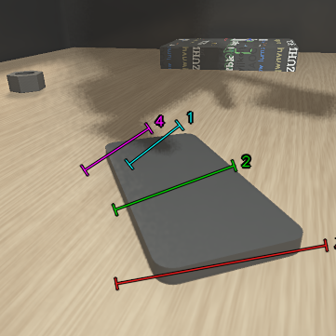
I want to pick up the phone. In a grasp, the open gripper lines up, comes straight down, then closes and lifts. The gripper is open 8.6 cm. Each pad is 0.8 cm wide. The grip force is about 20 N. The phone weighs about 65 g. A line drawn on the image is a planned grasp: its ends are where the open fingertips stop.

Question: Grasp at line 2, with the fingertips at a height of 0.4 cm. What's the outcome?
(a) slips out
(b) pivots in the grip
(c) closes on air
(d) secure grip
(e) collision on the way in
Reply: d
